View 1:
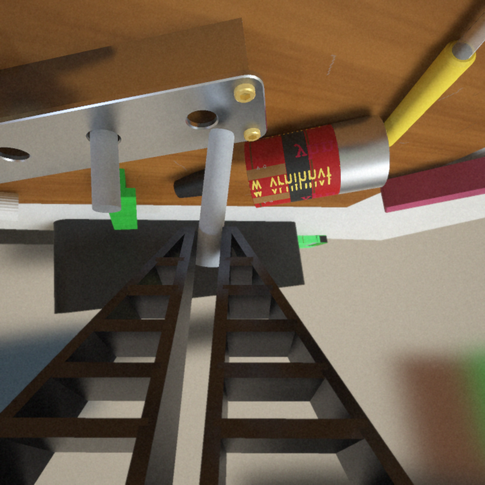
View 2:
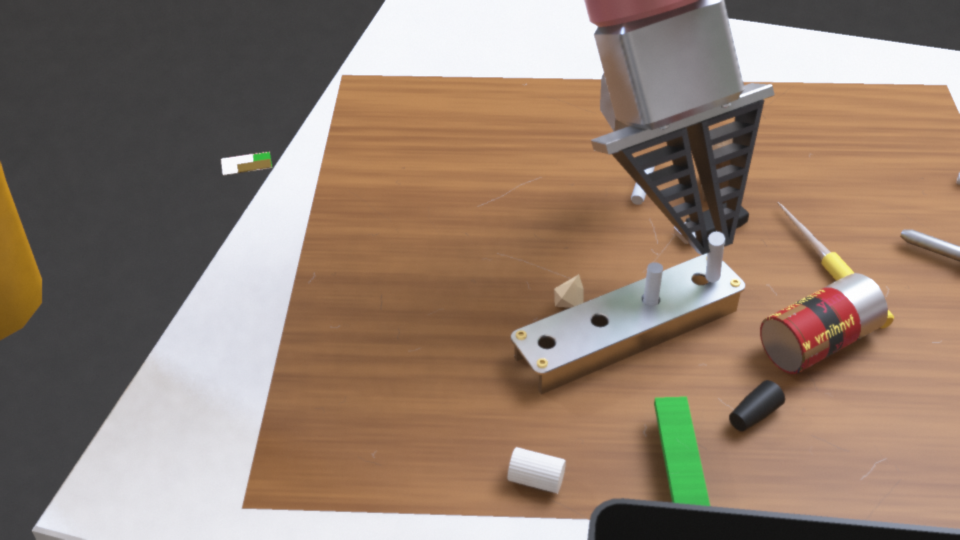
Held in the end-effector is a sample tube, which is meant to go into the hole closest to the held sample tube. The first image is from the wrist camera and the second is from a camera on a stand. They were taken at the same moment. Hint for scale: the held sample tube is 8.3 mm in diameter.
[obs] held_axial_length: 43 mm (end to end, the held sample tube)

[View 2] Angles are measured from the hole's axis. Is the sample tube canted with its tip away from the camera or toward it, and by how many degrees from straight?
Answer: Tip away from the camera, 19°
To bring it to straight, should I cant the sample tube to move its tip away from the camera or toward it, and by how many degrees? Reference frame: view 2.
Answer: Tip toward the camera, 19°
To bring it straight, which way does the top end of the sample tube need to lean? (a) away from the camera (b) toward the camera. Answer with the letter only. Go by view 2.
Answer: a
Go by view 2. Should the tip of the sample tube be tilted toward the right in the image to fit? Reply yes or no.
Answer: no
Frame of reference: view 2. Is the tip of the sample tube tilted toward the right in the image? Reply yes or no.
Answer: yes
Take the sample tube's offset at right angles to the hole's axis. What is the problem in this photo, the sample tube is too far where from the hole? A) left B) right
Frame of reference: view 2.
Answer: B
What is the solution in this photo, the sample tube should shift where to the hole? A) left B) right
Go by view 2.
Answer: A
